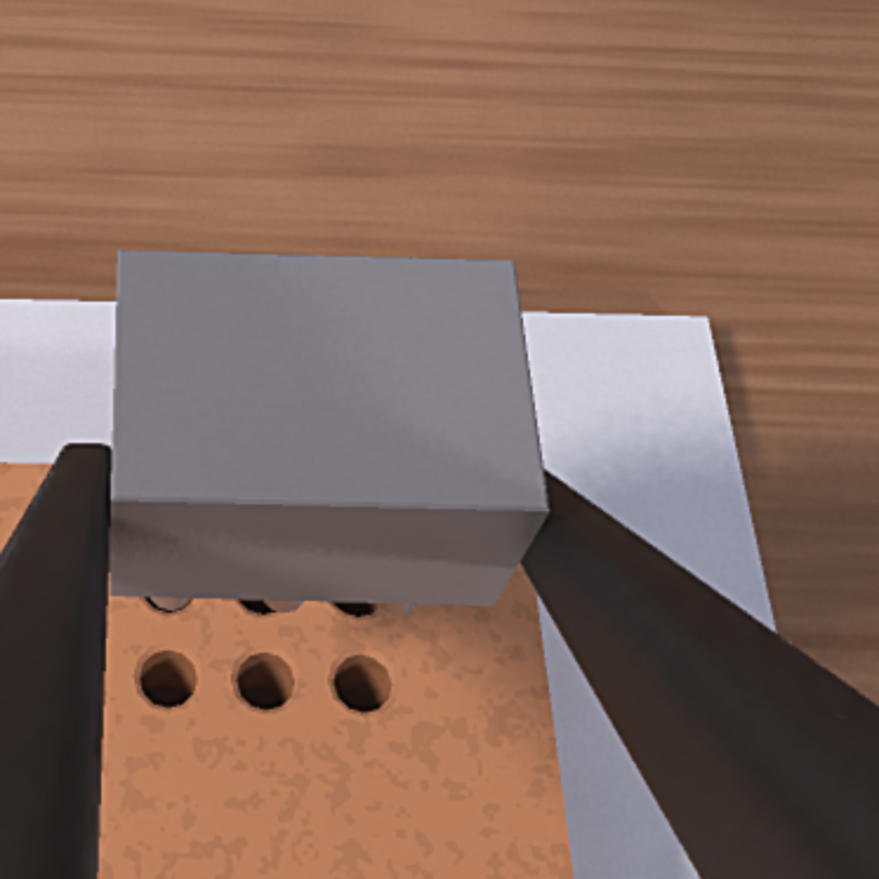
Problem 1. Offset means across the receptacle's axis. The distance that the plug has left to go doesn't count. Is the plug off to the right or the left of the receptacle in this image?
The left
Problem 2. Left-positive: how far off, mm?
1 mm
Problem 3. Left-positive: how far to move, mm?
-1 mm
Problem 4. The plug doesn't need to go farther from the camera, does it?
Yes, it does.
